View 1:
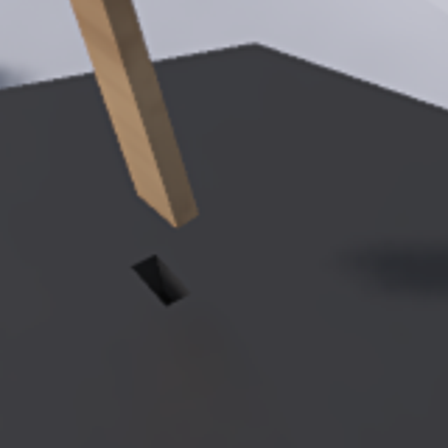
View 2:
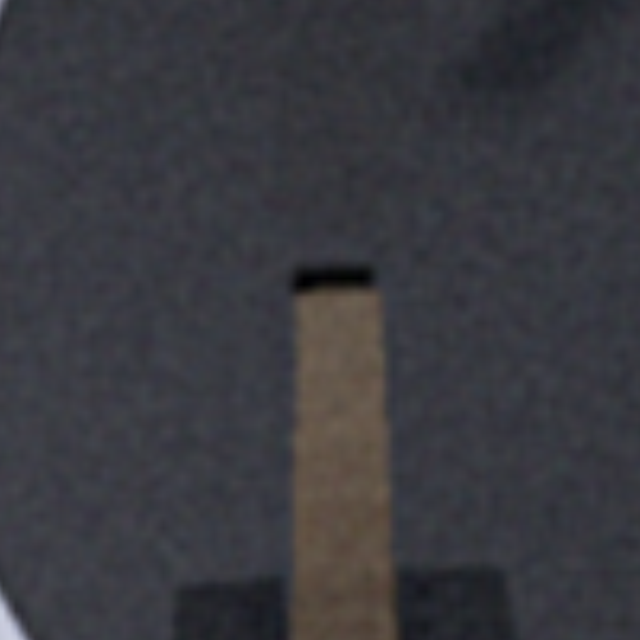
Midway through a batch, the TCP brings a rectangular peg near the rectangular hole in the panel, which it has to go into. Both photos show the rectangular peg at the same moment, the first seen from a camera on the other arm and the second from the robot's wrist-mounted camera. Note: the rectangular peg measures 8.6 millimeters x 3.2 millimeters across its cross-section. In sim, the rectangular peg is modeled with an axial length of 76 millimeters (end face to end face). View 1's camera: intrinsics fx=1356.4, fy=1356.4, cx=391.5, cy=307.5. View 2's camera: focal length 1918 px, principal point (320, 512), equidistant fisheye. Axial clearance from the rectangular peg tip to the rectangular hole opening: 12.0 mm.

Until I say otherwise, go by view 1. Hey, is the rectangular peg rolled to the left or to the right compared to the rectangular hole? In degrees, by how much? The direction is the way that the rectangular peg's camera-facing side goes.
right, 4°

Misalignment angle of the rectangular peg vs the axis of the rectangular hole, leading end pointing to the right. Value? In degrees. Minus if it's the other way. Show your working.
Leading end at (168, 204)
20 mm back along its center line: (126, 80)
If it were straight, that would be at (139, 74)
The difference has a component of 13.8 px to the left
At about 9.03 px/mm, that's 13.8 / 9.03 = 1.5 mm
Its tail end leans asin(1.5 / 20) = 4° that way, so its leading end points to the right
So: 4

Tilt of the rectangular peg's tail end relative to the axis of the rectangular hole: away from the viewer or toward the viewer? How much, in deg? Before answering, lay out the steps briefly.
Leading end at (168, 204)
20 mm back along its center line: (126, 80)
If it were straight, that would be at (139, 74)
The difference has a component of 2.5 px toward the viewer
At about 5.47 px/mm, that's 2.5 / 5.47 = 0.5 mm
Its tail end leans asin(0.5 / 20) = 1° that way, so its leading end points away from the viewer
So: toward, 1°
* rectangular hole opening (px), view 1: (160, 280)
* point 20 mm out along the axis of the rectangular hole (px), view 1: (133, 163)
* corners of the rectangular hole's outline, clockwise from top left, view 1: (130, 266), (155, 253), (191, 293), (166, 307)
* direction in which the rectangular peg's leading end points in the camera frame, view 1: [0.10, 0.64, 0.76]
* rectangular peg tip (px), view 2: (339, 304)
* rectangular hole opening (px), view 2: (333, 281)
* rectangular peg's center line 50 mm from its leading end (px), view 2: (344, 604)
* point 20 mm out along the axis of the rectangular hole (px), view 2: (335, 364)
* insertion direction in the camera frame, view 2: [-0.01, -0.54, 0.84]
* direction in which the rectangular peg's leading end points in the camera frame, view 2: [0.00, -0.60, 0.80]
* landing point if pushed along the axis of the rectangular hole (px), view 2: (337, 257)
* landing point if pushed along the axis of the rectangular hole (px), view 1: (182, 271)
